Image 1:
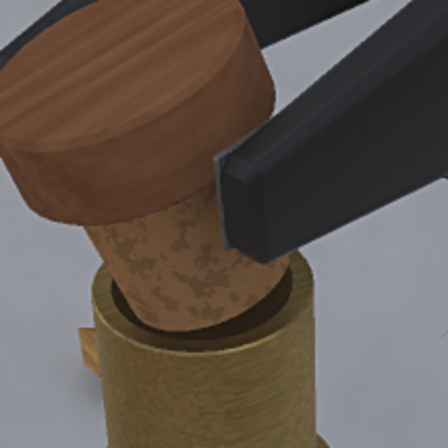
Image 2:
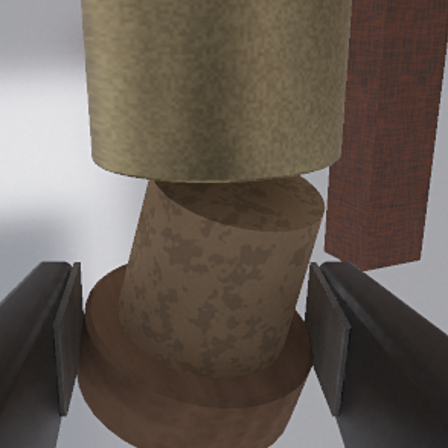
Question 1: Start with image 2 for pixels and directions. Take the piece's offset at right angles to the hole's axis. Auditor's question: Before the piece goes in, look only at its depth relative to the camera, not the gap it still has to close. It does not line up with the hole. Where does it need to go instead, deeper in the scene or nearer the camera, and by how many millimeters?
Nearer the camera, 2.1 mm

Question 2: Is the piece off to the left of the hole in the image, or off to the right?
It's off to the right.

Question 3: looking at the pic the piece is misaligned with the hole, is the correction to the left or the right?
to the left

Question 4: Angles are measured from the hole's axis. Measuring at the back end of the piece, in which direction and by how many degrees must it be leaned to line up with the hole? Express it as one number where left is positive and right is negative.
-13°

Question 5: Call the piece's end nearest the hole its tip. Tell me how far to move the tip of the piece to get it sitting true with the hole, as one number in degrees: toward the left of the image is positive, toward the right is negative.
13°

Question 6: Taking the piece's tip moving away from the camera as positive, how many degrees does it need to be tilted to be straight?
12°

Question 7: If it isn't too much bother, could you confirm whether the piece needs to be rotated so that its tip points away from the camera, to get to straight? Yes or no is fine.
Yes

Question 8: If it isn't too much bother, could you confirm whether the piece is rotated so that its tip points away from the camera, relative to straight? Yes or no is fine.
No
